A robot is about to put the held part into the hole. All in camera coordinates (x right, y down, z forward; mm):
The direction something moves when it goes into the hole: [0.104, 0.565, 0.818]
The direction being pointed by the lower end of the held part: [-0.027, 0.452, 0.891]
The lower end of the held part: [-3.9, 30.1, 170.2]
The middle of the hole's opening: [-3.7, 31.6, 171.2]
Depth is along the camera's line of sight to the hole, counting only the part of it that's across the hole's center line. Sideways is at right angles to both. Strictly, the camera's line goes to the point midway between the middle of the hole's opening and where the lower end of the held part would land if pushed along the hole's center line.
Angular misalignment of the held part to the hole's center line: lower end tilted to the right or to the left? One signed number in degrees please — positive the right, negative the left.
-5
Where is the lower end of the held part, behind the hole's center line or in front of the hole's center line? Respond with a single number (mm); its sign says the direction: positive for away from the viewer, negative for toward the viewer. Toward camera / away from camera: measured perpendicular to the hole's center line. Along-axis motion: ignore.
0.6
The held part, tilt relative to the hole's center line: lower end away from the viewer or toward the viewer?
away
